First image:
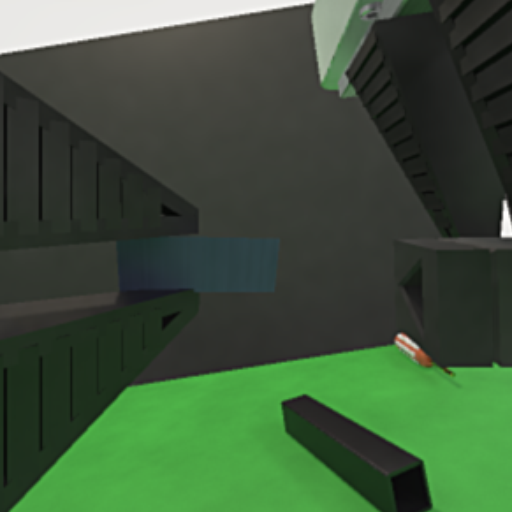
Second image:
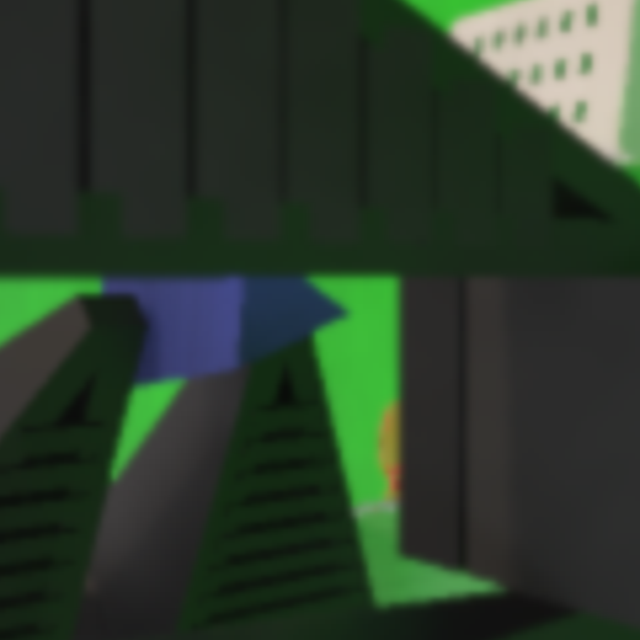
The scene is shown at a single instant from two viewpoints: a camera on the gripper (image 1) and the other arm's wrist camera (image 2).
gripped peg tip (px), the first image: [274, 257]
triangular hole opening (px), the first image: [413, 294]
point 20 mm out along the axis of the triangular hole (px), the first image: [294, 295]
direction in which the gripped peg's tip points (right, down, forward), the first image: [1.00, 0.03, 0.09]
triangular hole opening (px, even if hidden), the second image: [502, 405]
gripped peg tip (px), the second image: [280, 304]
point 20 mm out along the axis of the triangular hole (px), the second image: [363, 388]
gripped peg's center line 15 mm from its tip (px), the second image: [195, 325]
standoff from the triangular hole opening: 23 mm
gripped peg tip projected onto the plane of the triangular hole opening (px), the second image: [433, 310]
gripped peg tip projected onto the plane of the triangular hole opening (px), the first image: [397, 255]
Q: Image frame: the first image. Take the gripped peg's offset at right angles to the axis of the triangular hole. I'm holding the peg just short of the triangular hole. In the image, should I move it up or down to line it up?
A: down
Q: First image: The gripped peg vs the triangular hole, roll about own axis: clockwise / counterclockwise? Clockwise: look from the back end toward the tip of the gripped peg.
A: clockwise
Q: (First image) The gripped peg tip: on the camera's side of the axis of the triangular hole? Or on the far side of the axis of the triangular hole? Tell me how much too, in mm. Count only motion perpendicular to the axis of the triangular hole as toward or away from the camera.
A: far side, 6 mm
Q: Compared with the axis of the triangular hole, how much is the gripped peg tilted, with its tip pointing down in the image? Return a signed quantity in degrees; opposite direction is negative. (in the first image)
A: 2
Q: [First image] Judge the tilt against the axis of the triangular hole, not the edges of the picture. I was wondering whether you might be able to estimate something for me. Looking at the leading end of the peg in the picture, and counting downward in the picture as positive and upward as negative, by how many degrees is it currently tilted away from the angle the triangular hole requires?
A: +2°
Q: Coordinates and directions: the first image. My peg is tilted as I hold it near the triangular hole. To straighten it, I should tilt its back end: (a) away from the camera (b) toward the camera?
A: a
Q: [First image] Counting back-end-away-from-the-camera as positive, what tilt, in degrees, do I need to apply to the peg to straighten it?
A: 9 degrees
